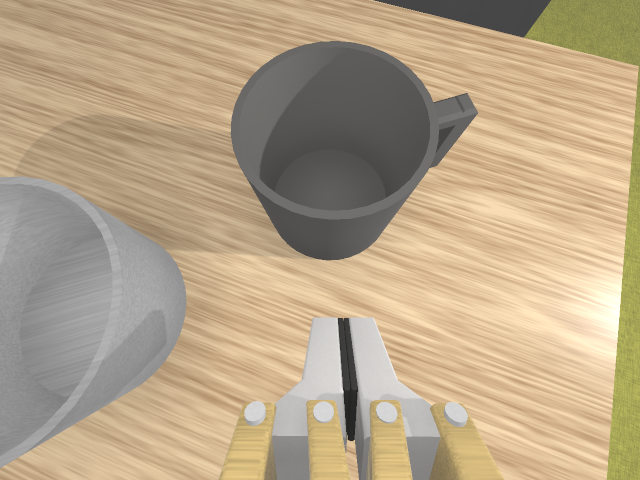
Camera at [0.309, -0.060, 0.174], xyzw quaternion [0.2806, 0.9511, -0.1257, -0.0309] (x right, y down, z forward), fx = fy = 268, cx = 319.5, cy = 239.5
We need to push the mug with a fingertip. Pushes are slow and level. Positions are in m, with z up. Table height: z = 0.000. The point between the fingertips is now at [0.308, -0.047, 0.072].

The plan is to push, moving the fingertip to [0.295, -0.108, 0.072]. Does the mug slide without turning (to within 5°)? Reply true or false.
false
